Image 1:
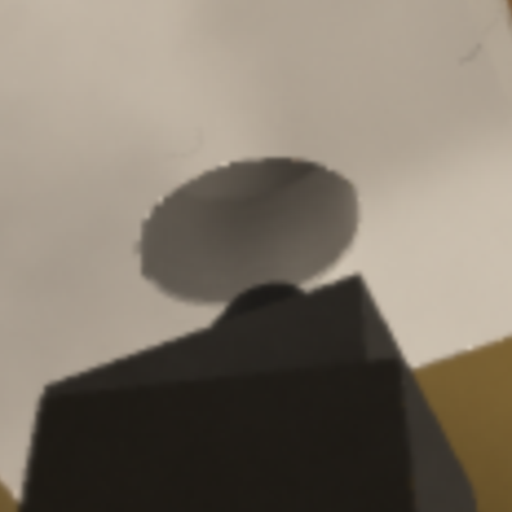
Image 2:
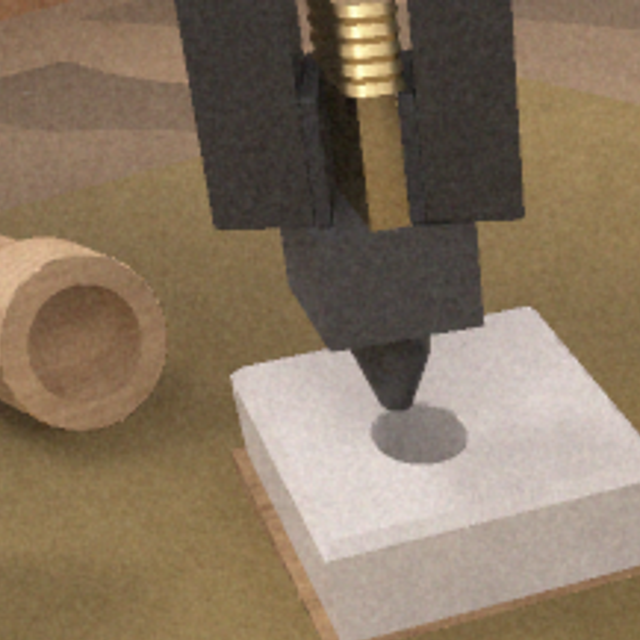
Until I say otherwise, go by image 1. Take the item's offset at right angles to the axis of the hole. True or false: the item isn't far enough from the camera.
False

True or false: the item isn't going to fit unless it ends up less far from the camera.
True

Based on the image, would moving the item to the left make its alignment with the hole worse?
No

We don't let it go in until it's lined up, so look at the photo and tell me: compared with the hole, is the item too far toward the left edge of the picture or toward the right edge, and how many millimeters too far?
Toward the right edge, 1.2 mm

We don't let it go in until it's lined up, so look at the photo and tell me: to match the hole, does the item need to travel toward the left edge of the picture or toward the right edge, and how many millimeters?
Toward the left edge, 1.2 mm

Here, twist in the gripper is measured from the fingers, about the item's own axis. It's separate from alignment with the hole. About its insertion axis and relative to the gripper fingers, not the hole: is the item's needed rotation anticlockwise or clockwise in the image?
clockwise

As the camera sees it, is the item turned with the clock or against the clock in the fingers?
against

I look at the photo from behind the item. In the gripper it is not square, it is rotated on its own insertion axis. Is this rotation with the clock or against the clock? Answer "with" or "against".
against
